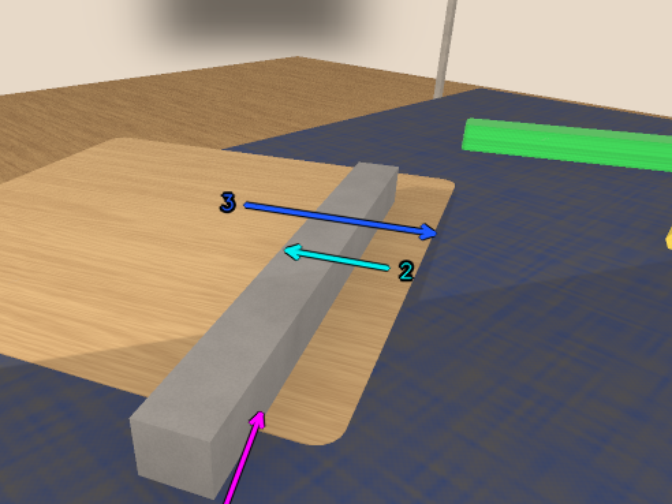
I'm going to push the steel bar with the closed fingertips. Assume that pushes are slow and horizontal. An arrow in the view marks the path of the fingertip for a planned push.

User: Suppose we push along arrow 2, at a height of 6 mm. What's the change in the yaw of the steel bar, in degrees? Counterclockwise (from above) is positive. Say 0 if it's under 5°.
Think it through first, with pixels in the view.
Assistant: The push goes from [387, 268] to [287, 250].
In the view, it goes mostly left.
The center of mass is at [313, 267]. Projected to the push's height, it's at [313, 278].
The push's line passes above the center of mass.
Pushing left, above the center of mass, turns it counterclockwise.
Answer: 17
